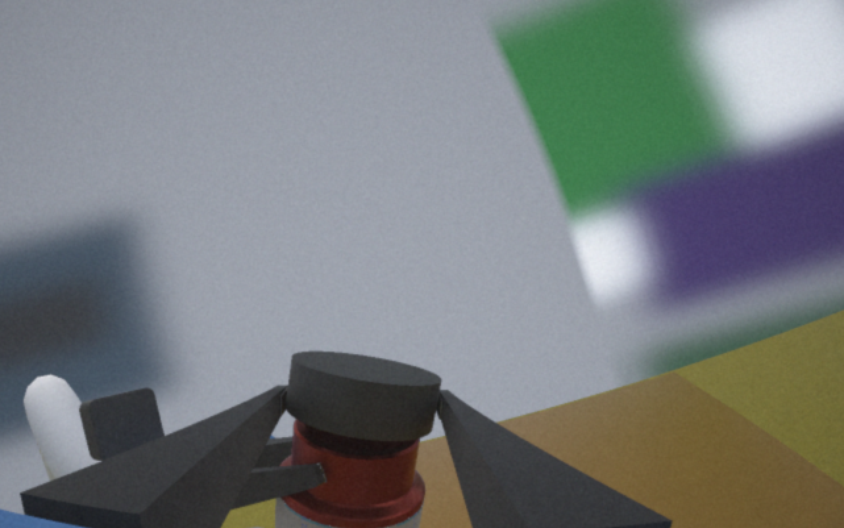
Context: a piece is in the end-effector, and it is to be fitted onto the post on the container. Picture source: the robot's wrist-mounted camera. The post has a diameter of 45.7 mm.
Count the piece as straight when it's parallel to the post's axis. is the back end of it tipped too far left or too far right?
right

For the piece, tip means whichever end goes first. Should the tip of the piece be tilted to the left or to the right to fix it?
The tip should be tilted to the right.

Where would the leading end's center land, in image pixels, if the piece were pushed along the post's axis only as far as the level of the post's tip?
[357, 434]

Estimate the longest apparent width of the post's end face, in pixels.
122 px

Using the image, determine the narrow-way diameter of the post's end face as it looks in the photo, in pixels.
51 px

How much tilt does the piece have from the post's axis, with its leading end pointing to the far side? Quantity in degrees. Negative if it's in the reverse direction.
-8.3

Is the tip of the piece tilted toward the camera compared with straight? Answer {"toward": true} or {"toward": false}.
{"toward": true}

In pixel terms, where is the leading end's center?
[359, 416]

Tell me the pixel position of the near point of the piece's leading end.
[357, 438]

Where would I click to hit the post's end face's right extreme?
[417, 433]

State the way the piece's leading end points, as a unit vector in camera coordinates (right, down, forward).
[-0.16, 0.98, 0.12]

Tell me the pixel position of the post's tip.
[357, 426]

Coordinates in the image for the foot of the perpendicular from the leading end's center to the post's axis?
[359, 409]

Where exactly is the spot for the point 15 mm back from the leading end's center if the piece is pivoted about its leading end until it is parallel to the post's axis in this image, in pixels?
[363, 374]

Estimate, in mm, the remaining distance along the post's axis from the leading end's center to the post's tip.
6.8 mm

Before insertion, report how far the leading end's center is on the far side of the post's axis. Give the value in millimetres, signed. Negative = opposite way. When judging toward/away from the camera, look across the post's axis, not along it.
-6.0
